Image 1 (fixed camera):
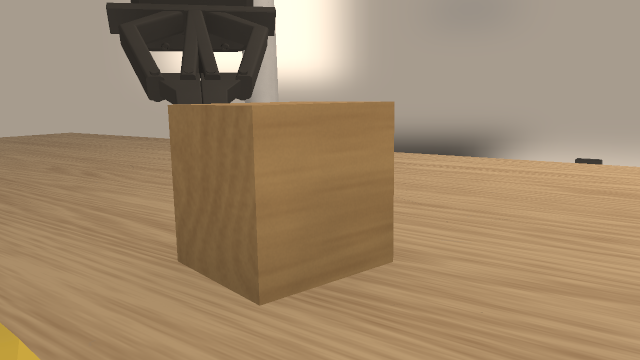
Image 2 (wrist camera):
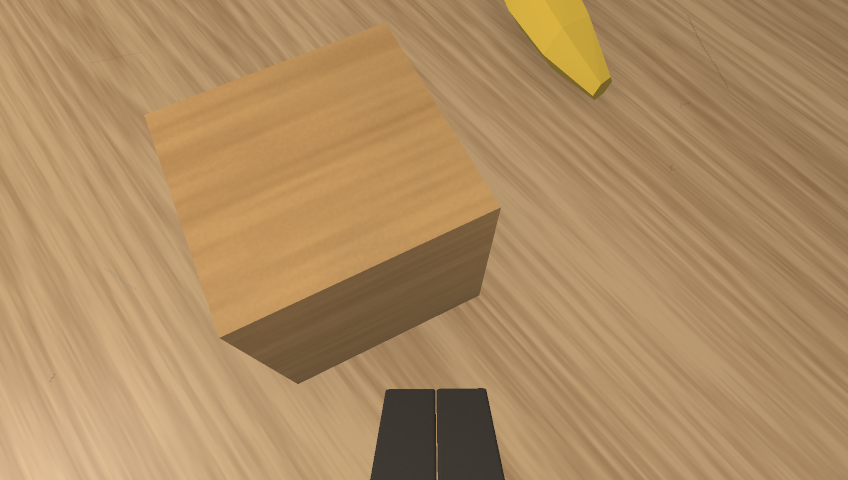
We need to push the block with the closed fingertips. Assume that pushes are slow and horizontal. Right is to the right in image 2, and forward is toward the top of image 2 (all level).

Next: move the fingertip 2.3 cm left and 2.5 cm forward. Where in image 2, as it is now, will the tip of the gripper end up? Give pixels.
[327, 283]

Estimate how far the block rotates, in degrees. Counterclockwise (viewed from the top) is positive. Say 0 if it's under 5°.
-16

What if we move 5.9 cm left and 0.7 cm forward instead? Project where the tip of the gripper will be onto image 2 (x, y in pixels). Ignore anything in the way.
[144, 369]
